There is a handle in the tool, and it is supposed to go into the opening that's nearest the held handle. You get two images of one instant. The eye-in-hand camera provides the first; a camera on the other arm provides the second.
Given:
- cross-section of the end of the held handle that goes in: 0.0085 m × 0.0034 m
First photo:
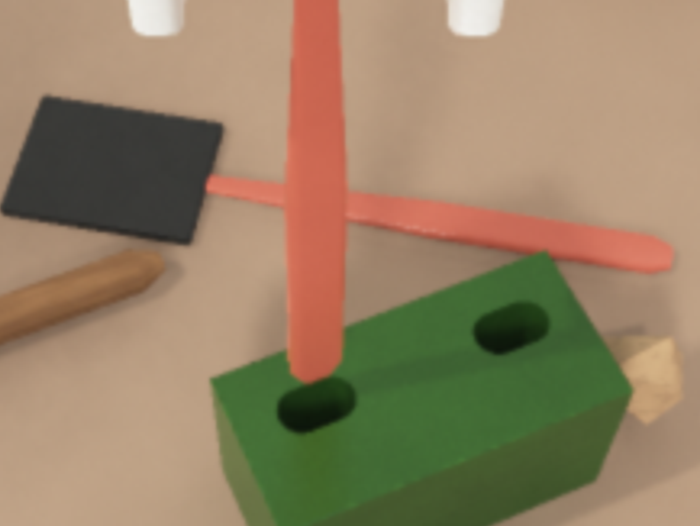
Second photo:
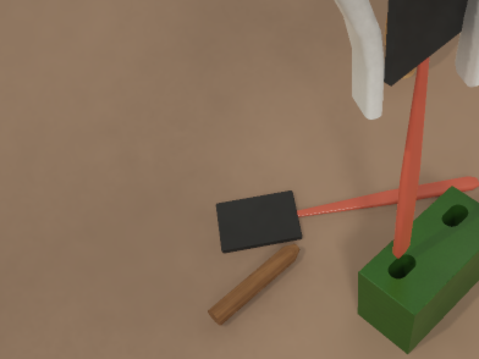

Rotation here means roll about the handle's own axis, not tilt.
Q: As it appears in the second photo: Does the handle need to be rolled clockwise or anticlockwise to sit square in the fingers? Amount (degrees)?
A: clockwise, 24°

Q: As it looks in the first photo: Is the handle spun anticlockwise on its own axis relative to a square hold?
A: yes

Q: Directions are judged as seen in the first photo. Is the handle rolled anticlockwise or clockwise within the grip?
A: anticlockwise
